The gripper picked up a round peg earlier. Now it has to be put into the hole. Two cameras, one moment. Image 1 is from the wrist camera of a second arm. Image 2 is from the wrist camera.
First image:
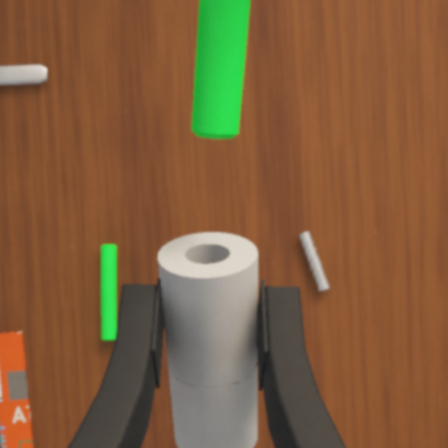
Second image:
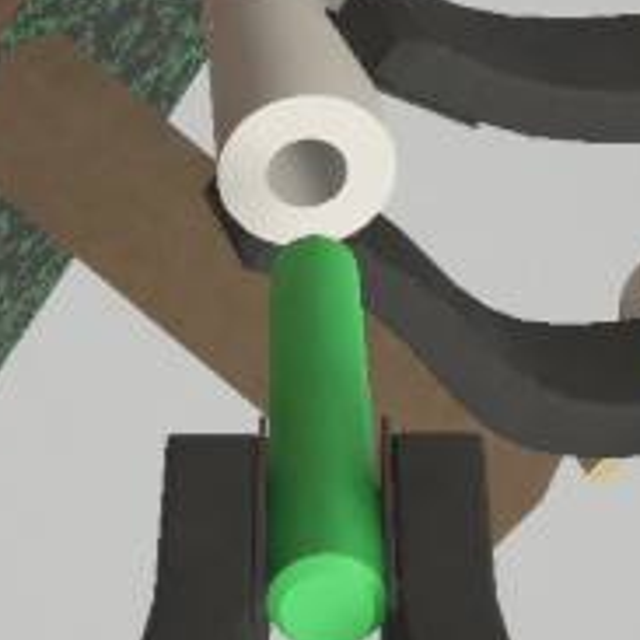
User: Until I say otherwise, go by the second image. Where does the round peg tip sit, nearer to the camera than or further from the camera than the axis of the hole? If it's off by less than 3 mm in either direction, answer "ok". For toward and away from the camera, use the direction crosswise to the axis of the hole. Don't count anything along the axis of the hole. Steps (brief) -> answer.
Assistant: The second image: tip at (313, 270), hole at (307, 173)
The first image: tip at (214, 136), hole at (207, 253)
Let g be the gap along the axis, d the offset away from the second image's camera, and s the offset to the right in the second image
s ≈ -1.0 mm
In the second image it looks 10.6 mm out along the axis: 0.57 g + 0.82 d = 10.6
In the first image it looks 23.8 mm out along the axis: 0.89 g - 0.3 d - 0.33 s = 23.8
Solving: g = 24.9 mm, d = -4.4 mm
So: Nearer

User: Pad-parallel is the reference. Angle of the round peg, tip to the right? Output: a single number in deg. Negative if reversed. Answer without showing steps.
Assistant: -1

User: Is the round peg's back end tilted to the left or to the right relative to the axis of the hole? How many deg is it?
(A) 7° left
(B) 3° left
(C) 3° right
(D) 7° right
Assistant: B

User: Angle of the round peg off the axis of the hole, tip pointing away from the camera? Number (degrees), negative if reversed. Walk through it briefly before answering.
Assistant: If it were straight, the round peg would be seen about 38° from end-on
It's seen about 26° from end-on
Its back end leans 38 - 26 = 12° nearer to the camera, so its tip points further from the camera
So: 12
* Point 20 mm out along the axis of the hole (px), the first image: (203, 166)
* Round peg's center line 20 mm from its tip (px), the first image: (222, 29)
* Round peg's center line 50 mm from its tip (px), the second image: (324, 531)
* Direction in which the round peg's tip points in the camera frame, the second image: [0.01, -0.54, 0.84]
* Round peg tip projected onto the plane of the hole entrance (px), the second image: (295, 146)
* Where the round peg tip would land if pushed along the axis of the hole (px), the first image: (218, 246)
